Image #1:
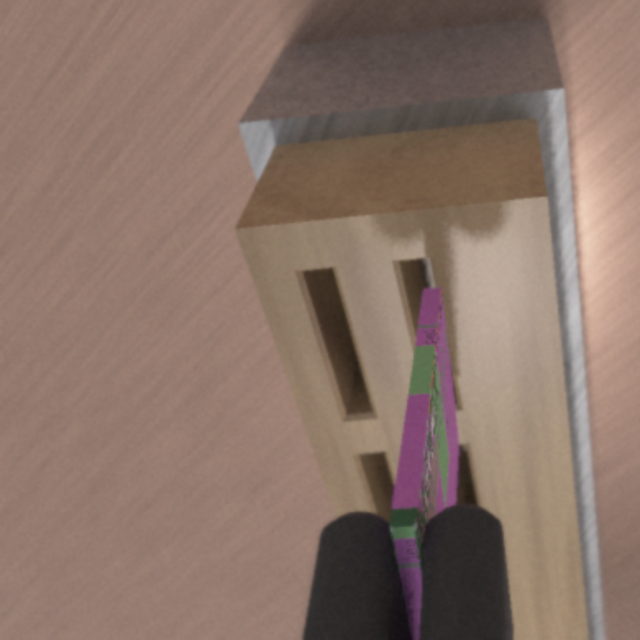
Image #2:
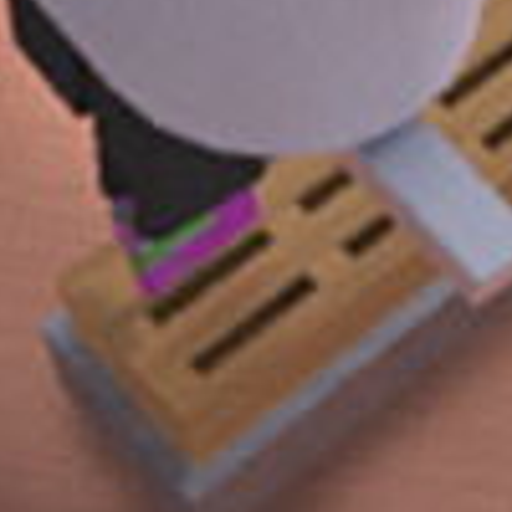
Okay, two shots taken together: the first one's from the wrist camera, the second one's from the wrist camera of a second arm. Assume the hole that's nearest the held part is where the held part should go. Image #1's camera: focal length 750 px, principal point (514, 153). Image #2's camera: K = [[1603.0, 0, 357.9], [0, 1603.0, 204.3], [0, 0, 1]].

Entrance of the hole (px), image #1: (430, 340)
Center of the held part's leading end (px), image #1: (442, 367)
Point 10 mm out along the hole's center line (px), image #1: (425, 401)
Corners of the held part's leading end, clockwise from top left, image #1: (423, 287), (441, 286), (459, 438), (443, 439)
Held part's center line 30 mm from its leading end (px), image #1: (421, 600)
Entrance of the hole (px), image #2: (209, 275)
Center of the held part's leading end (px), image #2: (201, 255)
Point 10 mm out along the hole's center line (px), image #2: (206, 248)
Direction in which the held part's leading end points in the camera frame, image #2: [0.04, 0.44, 0.90]
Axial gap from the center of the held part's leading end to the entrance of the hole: 4.9 mm
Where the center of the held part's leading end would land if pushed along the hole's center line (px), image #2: (202, 268)
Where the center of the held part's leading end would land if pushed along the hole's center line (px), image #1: (444, 338)
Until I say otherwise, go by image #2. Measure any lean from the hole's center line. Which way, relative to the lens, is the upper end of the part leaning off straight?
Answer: Toward the lens
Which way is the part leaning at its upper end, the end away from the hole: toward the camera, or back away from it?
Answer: Toward the camera
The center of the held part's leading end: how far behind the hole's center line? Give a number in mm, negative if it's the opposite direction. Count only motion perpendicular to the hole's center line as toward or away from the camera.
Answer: +1.5
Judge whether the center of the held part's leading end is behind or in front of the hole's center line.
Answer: Behind
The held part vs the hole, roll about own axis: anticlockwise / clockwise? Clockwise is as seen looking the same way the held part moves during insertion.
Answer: Clockwise
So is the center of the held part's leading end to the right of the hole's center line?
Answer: No
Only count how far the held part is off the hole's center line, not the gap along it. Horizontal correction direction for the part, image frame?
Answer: right
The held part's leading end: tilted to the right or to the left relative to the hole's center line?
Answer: Right
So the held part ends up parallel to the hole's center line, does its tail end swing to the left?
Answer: No
